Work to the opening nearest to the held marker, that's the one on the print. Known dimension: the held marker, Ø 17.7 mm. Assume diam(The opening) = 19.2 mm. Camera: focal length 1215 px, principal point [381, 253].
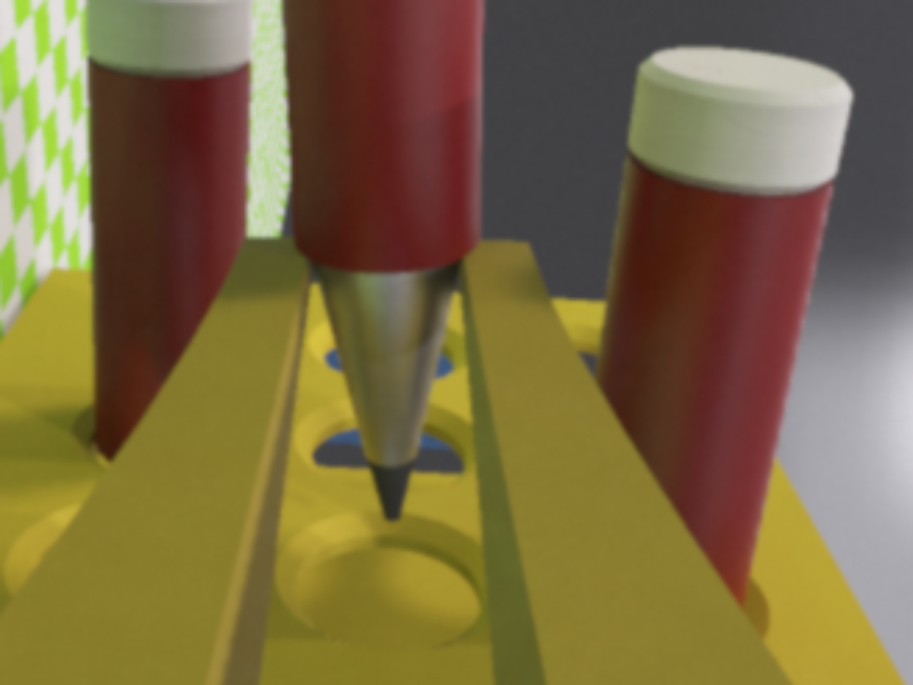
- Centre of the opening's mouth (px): [389, 575]
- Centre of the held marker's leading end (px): [392, 516]
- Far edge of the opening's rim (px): [393, 522]
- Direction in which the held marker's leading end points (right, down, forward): [0.02, 0.92, 0.39]
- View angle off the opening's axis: 53.9°
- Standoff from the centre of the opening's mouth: 3.0 mm
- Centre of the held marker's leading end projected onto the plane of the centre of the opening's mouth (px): [390, 541]
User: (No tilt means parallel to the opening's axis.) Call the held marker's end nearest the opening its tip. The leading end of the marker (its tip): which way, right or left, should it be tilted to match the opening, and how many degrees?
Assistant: Left, 4.9°
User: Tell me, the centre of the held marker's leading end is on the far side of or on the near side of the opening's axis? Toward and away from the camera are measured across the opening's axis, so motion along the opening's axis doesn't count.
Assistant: Far side
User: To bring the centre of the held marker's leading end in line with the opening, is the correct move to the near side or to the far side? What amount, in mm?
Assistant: Near side, 5.9 mm
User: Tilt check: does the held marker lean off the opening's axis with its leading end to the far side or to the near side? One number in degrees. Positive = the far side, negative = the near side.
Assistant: 1.7
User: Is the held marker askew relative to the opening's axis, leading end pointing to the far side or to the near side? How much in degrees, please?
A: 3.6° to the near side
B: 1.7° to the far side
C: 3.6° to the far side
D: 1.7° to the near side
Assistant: B
